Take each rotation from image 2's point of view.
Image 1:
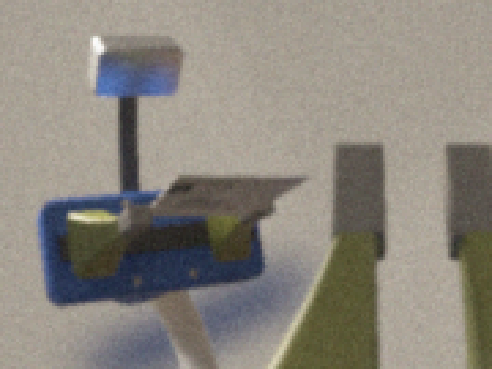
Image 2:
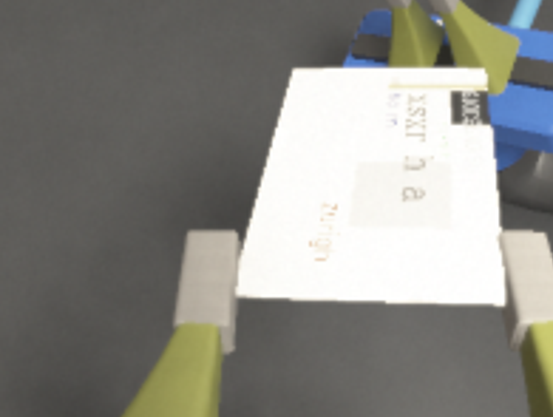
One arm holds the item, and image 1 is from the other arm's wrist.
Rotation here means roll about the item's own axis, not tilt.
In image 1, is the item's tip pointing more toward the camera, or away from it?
toward
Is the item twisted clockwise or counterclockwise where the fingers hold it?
counterclockwise
